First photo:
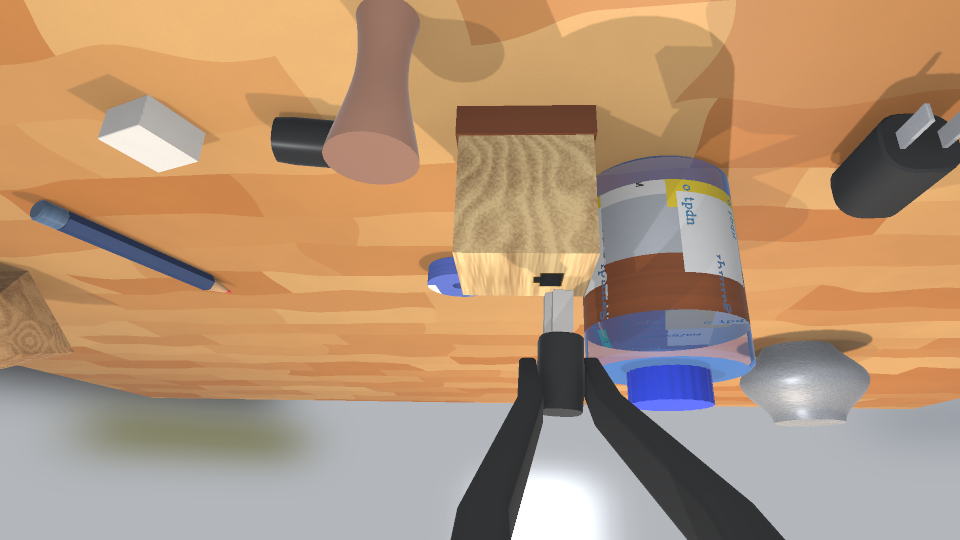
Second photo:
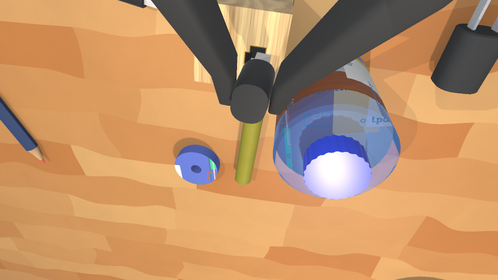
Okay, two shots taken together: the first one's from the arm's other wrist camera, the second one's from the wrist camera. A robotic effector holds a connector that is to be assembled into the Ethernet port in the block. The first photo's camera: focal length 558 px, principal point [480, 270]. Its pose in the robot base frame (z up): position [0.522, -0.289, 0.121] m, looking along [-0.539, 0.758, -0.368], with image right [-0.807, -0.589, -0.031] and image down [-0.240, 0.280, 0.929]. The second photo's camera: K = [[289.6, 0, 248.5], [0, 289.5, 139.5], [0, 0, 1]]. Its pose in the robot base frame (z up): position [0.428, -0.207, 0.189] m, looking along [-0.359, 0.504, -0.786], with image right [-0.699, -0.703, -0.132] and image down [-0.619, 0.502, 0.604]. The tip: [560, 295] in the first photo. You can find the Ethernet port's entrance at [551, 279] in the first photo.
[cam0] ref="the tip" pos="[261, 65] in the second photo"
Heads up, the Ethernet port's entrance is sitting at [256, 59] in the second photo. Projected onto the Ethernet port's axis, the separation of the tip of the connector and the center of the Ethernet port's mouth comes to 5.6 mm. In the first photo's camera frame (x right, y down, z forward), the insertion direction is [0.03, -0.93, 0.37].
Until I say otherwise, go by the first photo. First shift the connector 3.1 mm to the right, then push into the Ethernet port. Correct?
No. That move goes the wrong way. Twist the connector 3° anticlockwise, as seen from its rear end. Move the connector 3.1 mm to the left. Then guide it straight in.
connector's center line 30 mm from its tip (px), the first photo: [560, 384]
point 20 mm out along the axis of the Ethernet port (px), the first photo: [552, 337]
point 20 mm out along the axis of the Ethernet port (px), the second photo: [251, 77]
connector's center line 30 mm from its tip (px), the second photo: [252, 94]
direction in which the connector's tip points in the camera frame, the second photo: [0.16, -0.58, 0.80]
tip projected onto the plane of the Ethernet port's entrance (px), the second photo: [263, 60]
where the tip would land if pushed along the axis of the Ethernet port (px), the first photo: [560, 280]
